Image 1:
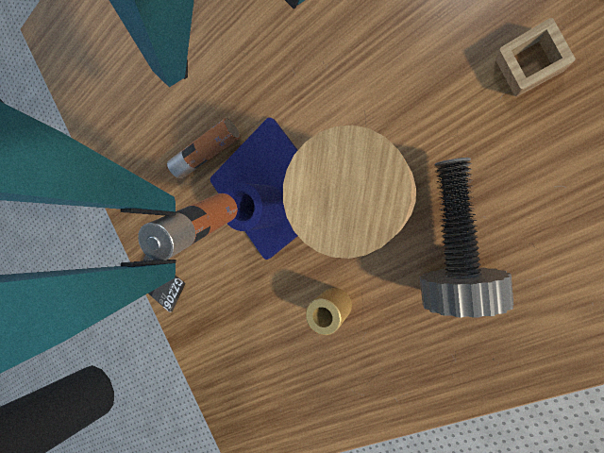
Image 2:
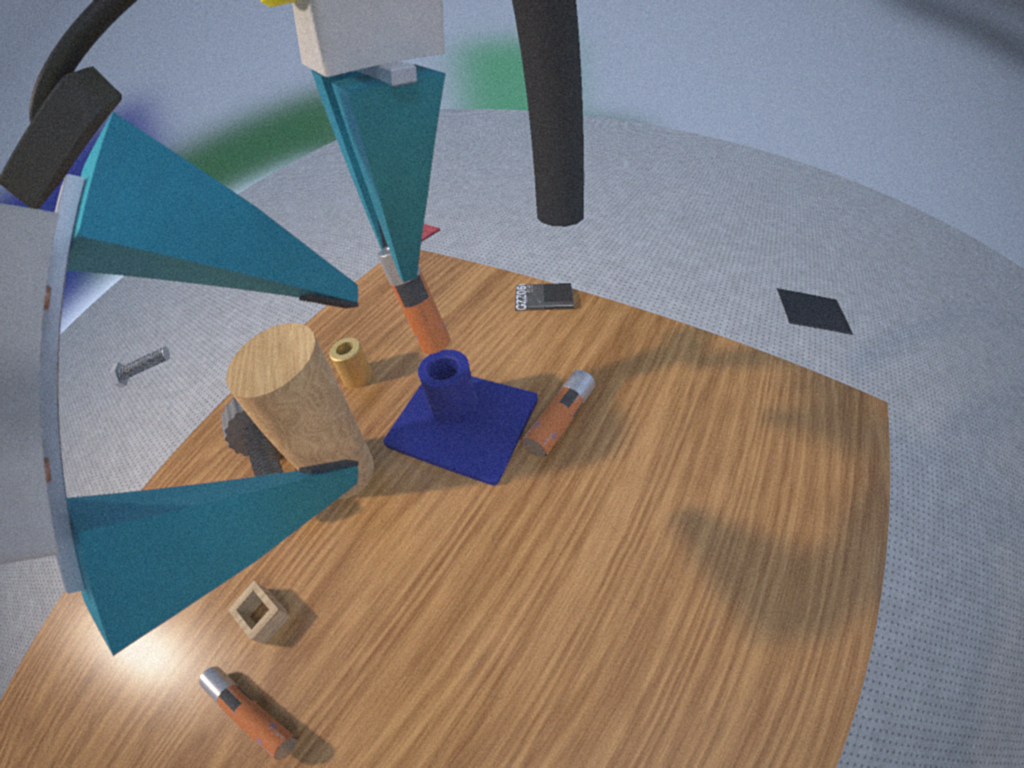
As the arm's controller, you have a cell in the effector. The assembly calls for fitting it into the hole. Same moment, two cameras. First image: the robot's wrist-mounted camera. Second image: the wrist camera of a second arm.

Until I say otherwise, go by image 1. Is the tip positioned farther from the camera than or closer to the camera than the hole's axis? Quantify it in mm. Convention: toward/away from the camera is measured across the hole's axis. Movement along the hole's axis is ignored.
0.1 mm closer
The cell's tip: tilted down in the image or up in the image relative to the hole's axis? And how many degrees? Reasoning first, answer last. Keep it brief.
Tip at [224, 207]
50 mm back along its center line: [175, 232]
If it were straight, that would be at [163, 209]
The difference has a component of 23.2 px down in the image
At about 2.07 px/mm, that's 23.2 / 2.07 = 11.2 mm
Its back end leans asin(11.2 / 50) = 13° that way, so its tip points up in the image
=> 13° up
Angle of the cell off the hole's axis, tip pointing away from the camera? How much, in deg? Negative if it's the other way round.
6
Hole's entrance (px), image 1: [241, 207]
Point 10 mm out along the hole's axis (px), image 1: [232, 207]
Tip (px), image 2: [436, 344]
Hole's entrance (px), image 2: [443, 367]
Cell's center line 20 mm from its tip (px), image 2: [423, 317]
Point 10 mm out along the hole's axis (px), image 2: [440, 356]
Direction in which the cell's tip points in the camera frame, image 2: [0.28, 0.74, 0.61]
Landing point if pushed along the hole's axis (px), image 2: [443, 367]
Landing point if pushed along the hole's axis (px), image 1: [241, 207]
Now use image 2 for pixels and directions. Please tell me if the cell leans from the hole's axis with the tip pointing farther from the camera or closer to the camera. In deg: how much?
11° closer
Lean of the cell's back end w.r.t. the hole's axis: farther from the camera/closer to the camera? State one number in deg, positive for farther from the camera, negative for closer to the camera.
11
